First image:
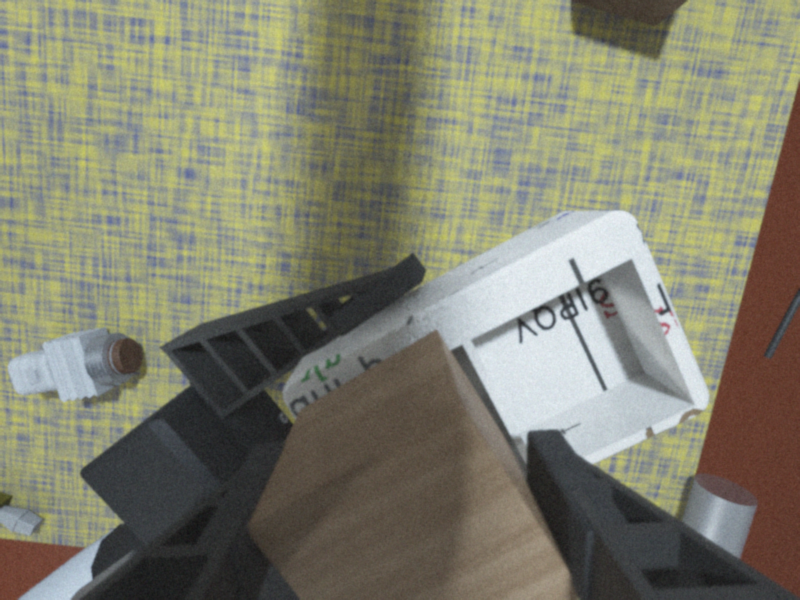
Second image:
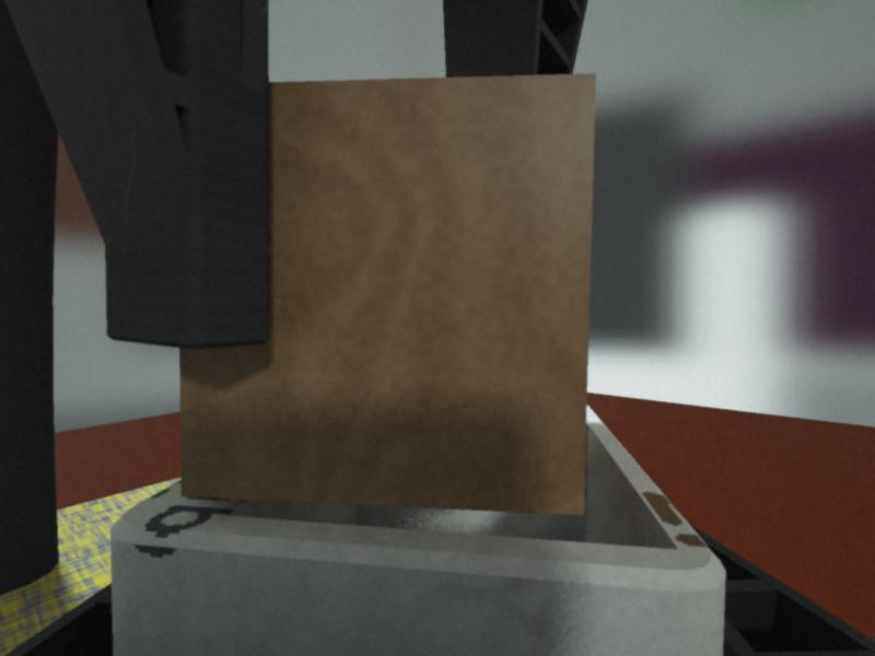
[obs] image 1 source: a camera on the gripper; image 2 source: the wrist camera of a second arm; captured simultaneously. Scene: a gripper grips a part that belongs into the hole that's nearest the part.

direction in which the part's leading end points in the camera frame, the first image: [0.00, -0.20, 0.98]
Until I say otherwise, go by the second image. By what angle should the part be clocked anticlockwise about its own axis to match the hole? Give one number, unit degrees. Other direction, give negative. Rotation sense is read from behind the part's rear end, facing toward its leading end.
-3
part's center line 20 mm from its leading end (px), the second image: x=406, y=319
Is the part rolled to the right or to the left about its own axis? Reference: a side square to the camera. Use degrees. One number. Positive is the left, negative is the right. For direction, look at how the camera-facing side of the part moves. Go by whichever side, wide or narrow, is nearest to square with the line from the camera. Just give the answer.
8
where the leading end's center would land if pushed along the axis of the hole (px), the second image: x=404, y=456
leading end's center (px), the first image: x=409, y=432
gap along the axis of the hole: 1.9 mm
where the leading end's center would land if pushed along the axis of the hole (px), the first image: x=409, y=429
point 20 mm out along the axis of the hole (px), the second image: x=458, y=332
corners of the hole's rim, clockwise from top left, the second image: x=226, y=515, x=356, y=414, x=588, y=423, x=678, y=549
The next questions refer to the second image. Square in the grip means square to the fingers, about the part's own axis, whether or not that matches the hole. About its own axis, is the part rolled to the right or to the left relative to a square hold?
right
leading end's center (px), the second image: x=404, y=444
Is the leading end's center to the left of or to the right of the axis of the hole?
left
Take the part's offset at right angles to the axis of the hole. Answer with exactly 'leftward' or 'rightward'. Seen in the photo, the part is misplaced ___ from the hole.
leftward
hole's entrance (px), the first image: x=425, y=450
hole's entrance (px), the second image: x=457, y=456
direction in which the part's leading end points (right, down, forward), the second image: [-0.01, 1.00, 0.04]
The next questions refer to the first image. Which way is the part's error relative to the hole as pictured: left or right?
Left
